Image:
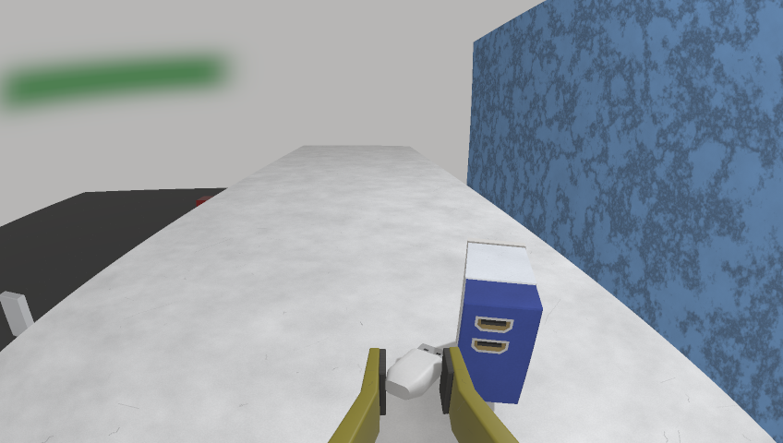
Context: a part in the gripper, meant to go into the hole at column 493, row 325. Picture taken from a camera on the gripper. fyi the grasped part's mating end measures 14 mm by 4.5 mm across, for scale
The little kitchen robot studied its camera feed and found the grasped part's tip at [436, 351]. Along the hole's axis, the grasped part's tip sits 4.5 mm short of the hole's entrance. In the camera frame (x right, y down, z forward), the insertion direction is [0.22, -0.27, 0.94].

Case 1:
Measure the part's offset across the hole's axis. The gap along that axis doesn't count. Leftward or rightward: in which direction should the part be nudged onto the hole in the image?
Rightward
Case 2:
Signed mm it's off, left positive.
24.3 mm
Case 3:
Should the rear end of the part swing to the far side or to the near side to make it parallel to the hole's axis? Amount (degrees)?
3 degrees to the far side
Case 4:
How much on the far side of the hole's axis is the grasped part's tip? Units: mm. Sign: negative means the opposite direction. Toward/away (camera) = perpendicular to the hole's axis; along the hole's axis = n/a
13.4
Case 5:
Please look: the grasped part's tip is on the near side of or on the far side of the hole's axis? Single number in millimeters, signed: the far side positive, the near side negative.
13.4
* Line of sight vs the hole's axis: 32 degrees
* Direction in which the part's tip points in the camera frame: [0.55, -0.19, 0.81]
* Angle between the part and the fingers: 34 degrees
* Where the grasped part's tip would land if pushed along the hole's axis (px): [437, 345]
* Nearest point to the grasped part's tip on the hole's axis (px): [493, 330]
